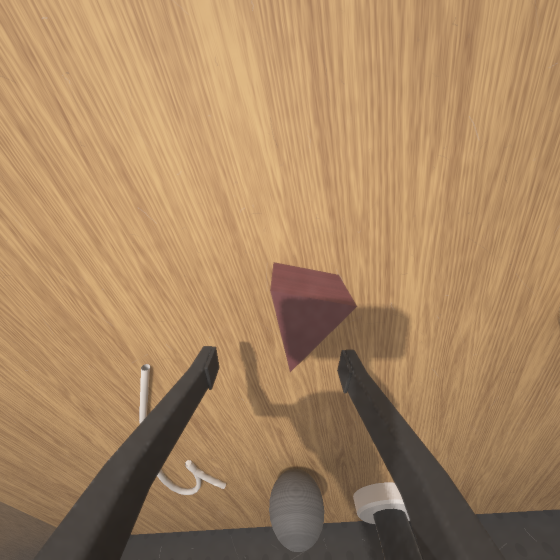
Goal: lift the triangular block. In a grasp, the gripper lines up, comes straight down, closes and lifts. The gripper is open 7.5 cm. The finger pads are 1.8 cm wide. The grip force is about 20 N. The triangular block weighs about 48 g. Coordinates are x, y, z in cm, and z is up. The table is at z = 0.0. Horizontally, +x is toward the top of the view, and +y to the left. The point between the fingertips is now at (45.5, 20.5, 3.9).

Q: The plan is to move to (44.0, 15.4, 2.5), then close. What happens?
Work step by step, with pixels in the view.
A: Open fingertips: (298, 356) and (403, 359)
Their height above the table: 2.5 cm
Way in: a finger hits the triangular block at (297, 364).
Answer: A finger hits the triangular block on the way in.

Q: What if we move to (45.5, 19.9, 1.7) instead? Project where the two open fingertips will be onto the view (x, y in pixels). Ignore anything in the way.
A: (235, 332) and (339, 335)
